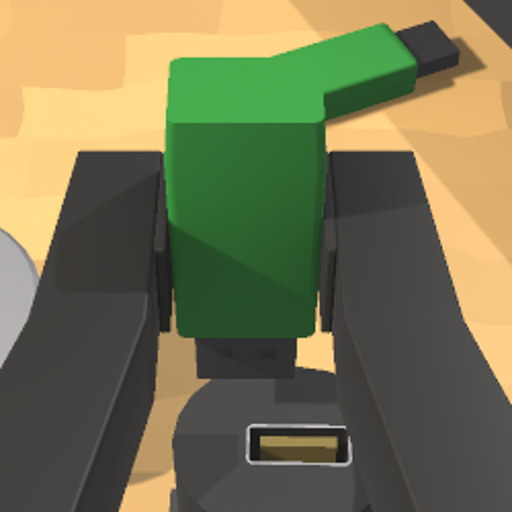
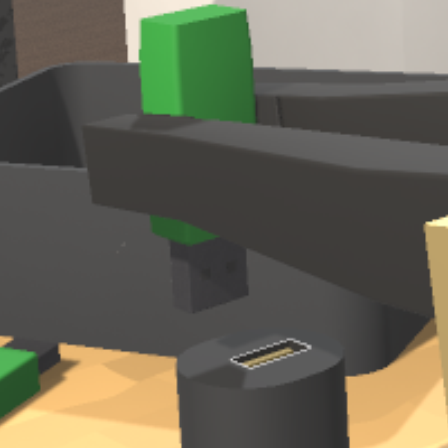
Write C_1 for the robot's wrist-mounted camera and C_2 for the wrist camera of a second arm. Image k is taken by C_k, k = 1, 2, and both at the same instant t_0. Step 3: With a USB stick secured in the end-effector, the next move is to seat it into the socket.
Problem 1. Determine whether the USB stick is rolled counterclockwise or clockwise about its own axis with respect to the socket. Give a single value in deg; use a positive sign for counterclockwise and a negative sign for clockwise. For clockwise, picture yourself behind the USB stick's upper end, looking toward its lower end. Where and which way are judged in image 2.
+1

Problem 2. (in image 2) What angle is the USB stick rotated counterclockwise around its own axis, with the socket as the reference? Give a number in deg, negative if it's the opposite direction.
+1

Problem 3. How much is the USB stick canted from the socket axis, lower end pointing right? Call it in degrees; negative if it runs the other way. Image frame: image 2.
0

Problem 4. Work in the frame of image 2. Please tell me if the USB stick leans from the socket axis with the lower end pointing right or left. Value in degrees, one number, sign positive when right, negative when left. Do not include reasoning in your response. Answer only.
0

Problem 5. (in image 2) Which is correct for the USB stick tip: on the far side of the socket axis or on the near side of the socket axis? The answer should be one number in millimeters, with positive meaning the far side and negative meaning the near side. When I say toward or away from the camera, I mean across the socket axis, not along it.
0
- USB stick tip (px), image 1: (246, 364)
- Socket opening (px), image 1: (298, 444)
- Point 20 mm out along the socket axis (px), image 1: (304, 353)
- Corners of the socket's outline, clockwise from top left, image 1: (249, 426), (347, 428), (349, 463), (248, 461)
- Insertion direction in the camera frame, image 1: [0.00, 0.70, 0.72]
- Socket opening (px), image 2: (271, 353)
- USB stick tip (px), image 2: (211, 302)
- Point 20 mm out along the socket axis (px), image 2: (264, 232)
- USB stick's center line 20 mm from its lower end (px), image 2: (203, 180)
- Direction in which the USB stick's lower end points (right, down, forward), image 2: [0.08, 0.98, 0.18]
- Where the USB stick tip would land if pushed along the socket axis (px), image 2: (214, 354)
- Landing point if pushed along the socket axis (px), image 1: (246, 403)

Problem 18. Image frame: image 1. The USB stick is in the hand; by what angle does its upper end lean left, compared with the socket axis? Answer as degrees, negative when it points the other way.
0

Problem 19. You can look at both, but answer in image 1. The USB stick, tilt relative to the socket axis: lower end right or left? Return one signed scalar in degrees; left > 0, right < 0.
0

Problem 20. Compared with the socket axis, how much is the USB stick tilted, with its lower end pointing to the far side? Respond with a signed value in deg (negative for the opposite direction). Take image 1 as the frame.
0
